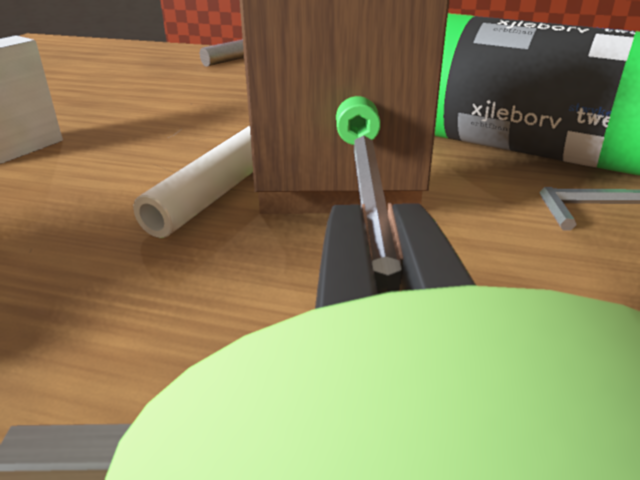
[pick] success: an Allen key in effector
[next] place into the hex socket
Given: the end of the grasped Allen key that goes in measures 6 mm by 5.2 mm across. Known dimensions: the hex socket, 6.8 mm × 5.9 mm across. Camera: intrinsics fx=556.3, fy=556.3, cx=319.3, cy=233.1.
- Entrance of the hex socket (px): (358, 125)
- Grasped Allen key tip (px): (363, 144)
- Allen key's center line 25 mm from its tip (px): (369, 184)
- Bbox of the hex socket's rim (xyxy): [349, 116, 368, 135]
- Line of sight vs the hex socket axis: 22°
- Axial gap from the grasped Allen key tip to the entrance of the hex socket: 20.2 mm
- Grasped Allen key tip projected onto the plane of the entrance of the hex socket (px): (359, 118)
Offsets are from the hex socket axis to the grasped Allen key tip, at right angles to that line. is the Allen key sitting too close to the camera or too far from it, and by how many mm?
too close to the camera, 2.3 mm
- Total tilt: 0°
